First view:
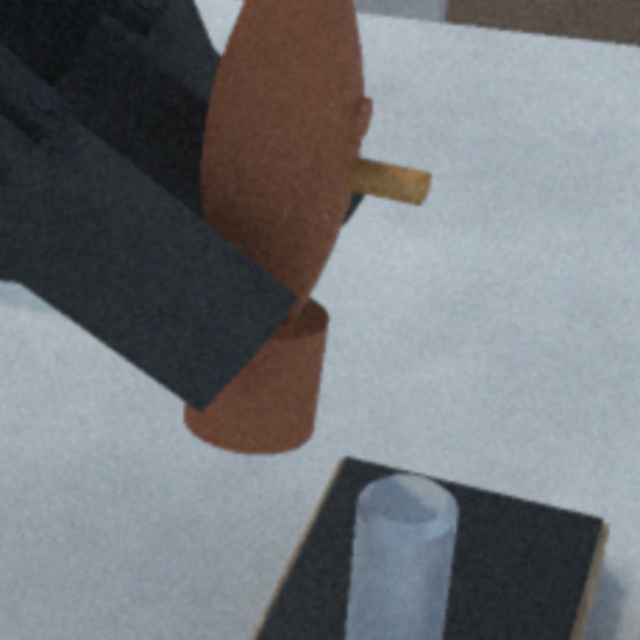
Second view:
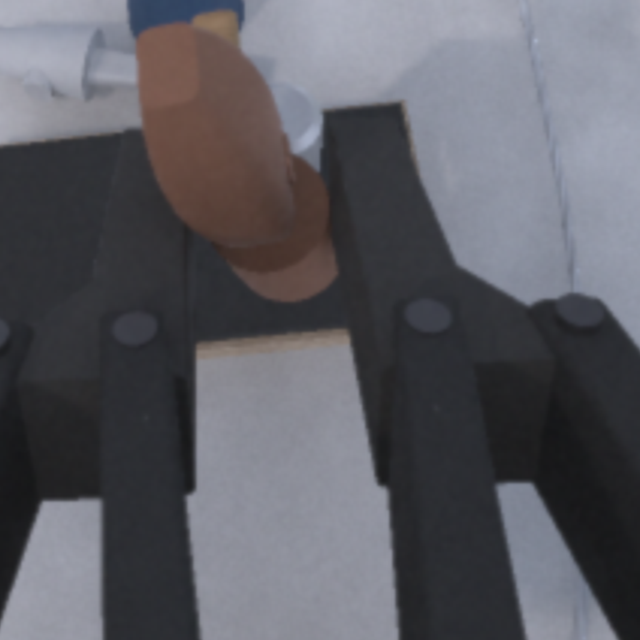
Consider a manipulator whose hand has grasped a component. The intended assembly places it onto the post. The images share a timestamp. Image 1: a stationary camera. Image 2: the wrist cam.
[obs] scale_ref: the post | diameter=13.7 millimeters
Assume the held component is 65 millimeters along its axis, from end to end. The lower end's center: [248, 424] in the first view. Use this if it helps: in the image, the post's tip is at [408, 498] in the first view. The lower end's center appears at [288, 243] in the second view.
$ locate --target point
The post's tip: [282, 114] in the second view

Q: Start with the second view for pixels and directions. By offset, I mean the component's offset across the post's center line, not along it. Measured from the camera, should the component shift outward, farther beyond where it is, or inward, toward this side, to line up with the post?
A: Outward

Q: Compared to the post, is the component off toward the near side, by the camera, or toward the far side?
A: Toward the near side, 23.8 mm.

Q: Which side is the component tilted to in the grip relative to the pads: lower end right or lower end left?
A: Right

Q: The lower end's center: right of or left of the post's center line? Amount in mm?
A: Right, 0.7 mm

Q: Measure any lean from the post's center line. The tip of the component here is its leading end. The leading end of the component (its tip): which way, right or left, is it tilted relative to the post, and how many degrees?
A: Right, 11°
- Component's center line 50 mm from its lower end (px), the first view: [291, 76]
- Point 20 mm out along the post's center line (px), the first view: [421, 379]
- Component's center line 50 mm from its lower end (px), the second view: [204, 119]
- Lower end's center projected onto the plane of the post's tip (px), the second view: [288, 251]
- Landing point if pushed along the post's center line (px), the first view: [247, 449]

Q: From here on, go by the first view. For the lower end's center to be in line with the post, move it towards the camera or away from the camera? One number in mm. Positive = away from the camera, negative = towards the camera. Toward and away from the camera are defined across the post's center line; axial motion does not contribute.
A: -7.8

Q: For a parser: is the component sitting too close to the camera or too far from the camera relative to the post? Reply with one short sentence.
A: It is too far from the camera.
